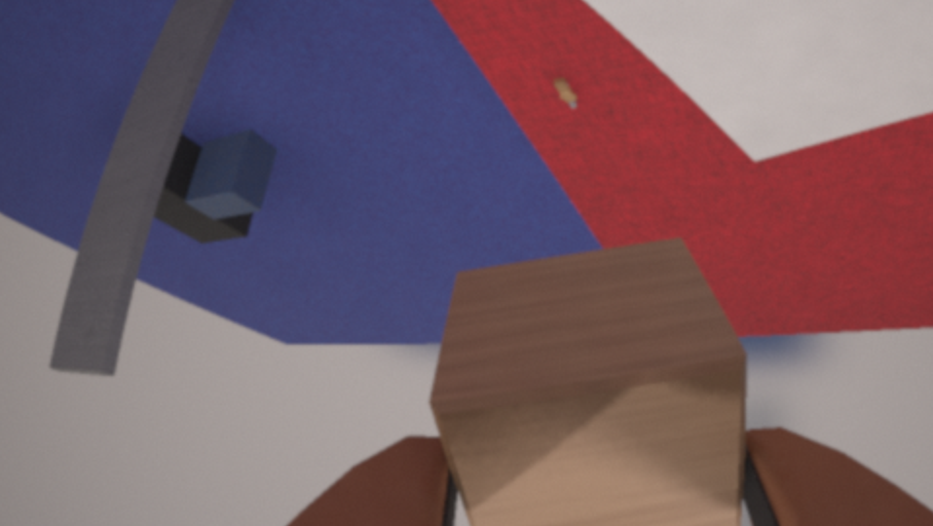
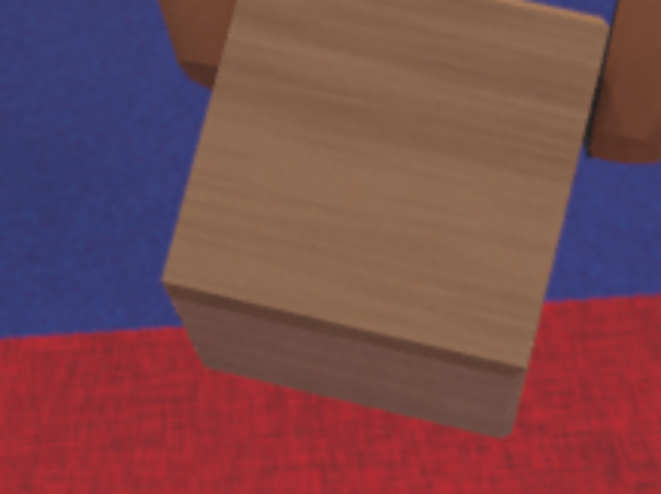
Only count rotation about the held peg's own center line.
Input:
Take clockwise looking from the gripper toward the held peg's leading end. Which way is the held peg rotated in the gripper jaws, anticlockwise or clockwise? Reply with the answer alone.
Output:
Anticlockwise
